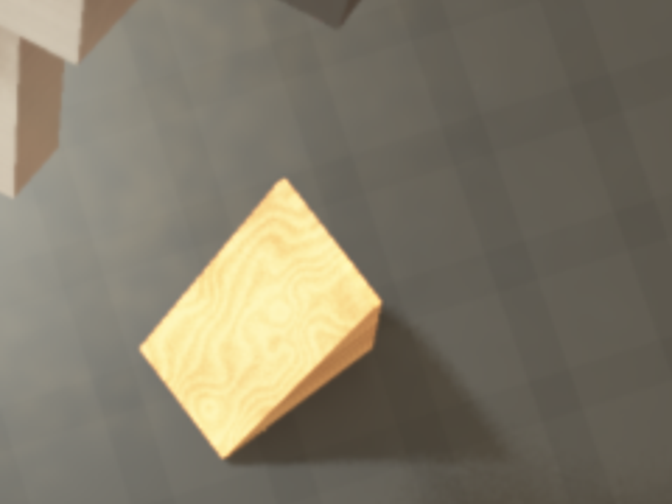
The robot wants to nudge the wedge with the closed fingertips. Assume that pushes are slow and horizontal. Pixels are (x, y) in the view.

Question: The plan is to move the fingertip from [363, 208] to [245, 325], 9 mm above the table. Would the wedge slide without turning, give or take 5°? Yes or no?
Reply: No
